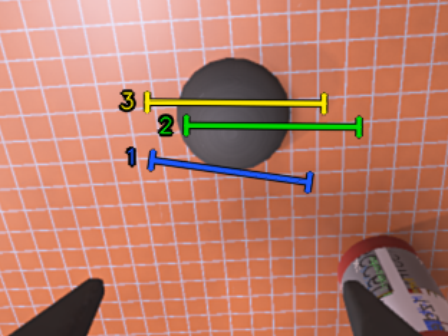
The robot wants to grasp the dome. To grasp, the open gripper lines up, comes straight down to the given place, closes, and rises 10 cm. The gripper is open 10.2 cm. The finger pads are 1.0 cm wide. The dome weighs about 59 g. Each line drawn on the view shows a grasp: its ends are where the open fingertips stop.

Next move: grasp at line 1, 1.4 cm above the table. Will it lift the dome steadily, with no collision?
No
